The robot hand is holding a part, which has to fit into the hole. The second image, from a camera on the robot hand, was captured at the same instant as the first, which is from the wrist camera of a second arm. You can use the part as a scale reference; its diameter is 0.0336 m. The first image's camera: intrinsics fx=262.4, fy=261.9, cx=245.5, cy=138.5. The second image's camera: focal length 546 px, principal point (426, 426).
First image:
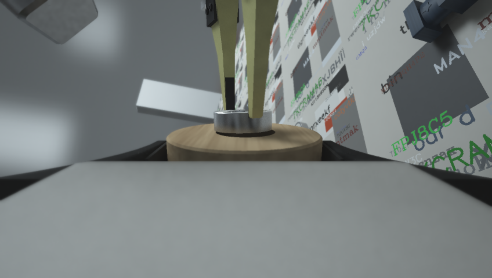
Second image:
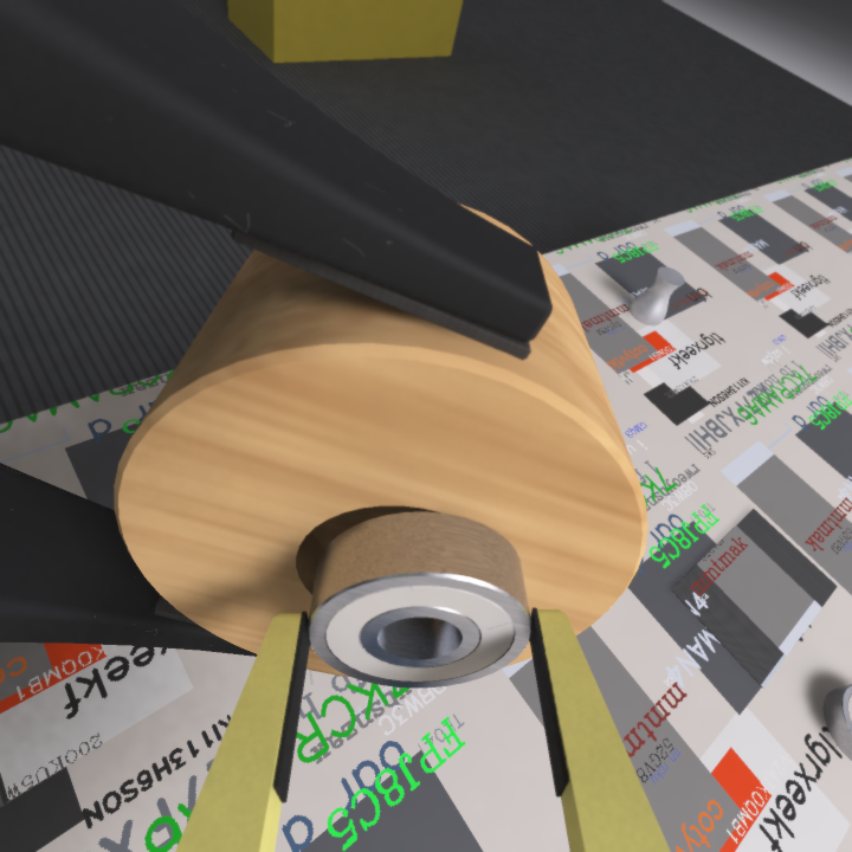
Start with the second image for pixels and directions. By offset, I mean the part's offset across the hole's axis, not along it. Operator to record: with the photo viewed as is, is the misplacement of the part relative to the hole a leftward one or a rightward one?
Rightward
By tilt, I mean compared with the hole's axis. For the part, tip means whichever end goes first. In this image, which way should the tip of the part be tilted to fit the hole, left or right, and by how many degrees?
Right, 2 degrees
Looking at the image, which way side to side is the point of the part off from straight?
Left
